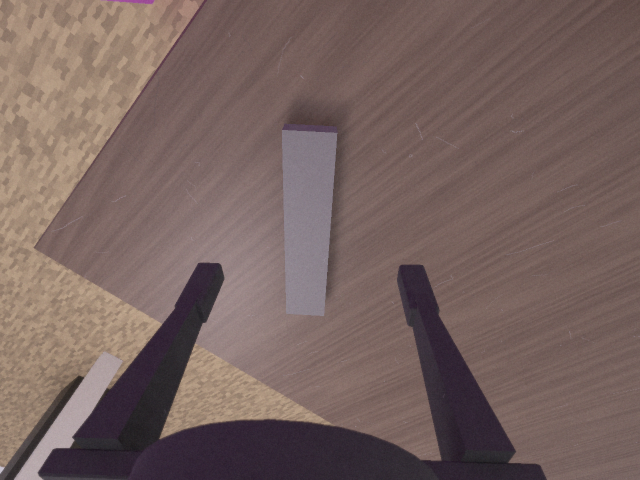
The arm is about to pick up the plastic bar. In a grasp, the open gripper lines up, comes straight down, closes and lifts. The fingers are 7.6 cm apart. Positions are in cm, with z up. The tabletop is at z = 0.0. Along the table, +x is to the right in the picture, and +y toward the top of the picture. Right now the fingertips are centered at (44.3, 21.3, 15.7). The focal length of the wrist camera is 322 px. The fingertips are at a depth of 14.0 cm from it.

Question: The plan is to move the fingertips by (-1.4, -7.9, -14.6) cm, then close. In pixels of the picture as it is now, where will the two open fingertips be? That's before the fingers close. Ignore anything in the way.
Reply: (266, 235) and (346, 235)

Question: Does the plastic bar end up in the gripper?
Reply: Yes.
